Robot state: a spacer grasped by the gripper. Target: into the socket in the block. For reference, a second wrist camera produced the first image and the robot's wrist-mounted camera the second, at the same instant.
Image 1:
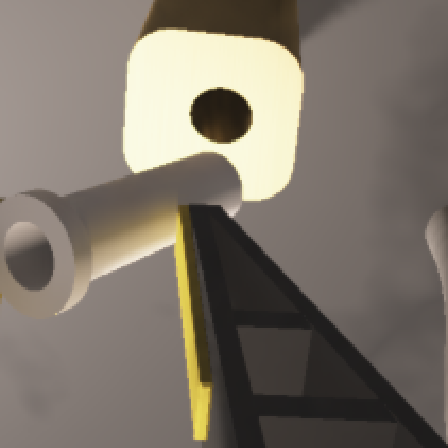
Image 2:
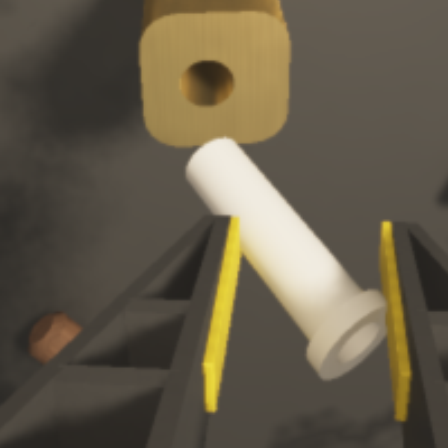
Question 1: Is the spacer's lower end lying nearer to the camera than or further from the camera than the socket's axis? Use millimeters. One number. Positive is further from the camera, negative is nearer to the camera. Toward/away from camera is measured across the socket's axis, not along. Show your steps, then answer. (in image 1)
Image 1: tip at (212, 185), socket at (221, 115)
Image 2: tip at (211, 161), socket at (207, 83)
Let g be the gap along the axis, d the offset away from image 1's camera, and s the offset to the right in image 1
s ≈ 0.1 mm
In image 1 it looks 6.9 mm out along the axis: 0.44 g + 0.9 d = 6.9
In image 2 it looks 9.0 mm out along the axis: 0.5 g - 0.86 d - 0.07 s = 9.0
Solving: g = 16.9 mm, d = -0.6 mm
So: -0.6

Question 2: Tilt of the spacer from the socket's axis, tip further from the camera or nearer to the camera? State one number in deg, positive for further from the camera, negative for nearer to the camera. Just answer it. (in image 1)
+11

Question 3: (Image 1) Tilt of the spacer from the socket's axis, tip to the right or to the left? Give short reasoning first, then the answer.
Tip at (212, 185)
20 mm back along its center line: (82, 235)
If it were straight, that would be at (194, 318)
The difference has a component of 123.5 px to the left
At about 12.71 px/mm, that's 123.5 / 12.71 = 9.7 mm
Its tail end leans asin(9.7 / 20) = 29° that way, so its tip points to the right
So: Right

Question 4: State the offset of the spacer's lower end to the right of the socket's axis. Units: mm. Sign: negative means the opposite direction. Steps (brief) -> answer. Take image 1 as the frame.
Tip at (212, 185), socket at (221, 115)
Gap along the axis ≈ 16.9 mm
Pushed straight in, it lands at (222, 111)
Its miss has a component of 1.0 px to the right
Scale that way ≈ 8.73 px/mm
Offset = 1.0 / 8.73 = 0.1 mm
So: +0.1

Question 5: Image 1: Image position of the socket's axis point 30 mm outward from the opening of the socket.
(199, 270)

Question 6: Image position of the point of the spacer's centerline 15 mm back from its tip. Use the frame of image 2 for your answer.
(287, 255)

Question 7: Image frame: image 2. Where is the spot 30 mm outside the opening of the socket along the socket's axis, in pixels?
(218, 235)

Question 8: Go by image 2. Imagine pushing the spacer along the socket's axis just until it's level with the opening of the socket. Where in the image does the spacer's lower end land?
(206, 87)
